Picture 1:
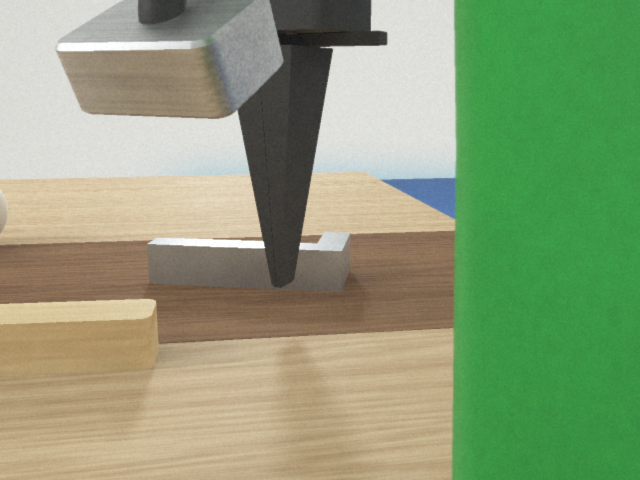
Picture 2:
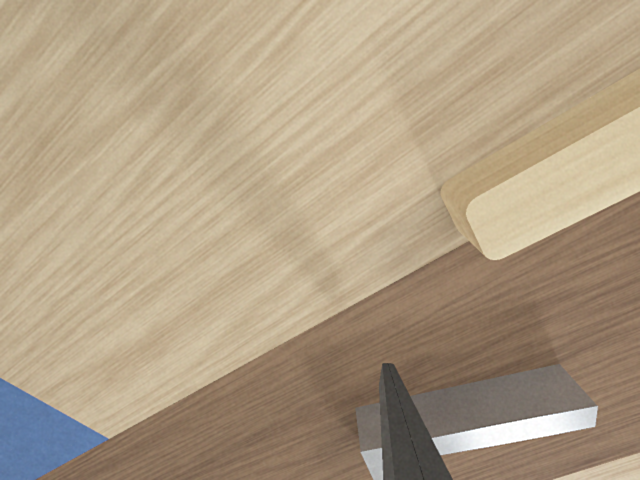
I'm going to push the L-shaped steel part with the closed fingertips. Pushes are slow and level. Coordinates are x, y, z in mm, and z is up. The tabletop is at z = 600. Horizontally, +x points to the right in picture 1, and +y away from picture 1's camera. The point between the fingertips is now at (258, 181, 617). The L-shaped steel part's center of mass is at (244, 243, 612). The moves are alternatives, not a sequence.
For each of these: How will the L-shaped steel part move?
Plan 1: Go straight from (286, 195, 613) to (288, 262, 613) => It slides, and turns counterclockwise by about 35° (seen from above).
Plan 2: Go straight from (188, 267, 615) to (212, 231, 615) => It slides, and turns counterclockwise by about 20° (seen from above).
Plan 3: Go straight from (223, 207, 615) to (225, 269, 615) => It slides, and turns clockwise by about 40° (seen from above).
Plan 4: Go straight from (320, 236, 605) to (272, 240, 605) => It slides along with almost no turn.
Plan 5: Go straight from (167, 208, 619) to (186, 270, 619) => It slides, and turns clockwise by about 25° (seen from above).
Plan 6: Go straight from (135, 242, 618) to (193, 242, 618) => It slides along with almost no turn.
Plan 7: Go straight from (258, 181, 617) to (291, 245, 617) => It slides, and turns counterclockwise by about 20° (seen from above).
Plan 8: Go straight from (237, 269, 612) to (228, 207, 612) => It slides, and turns counterclockwise by about 40° (seen from above).
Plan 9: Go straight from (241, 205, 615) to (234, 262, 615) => It slides, and turns clockwise by about 30° (seen from above).
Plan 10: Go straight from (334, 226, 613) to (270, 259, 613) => It slides, and turns counterclockwise by about 10° (seen from above).
